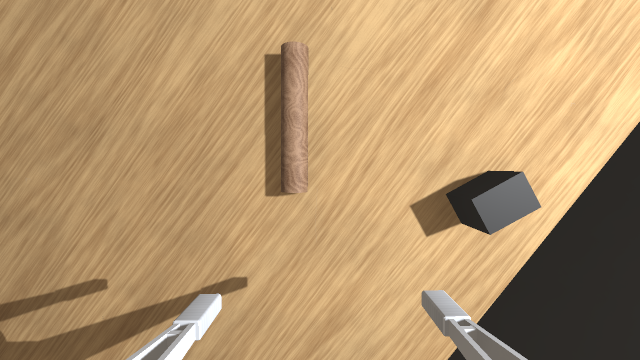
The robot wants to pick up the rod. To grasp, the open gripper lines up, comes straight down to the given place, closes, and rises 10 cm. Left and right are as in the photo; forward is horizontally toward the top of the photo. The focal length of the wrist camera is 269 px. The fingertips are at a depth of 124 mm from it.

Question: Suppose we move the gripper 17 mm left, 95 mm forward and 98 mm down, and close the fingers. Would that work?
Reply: No
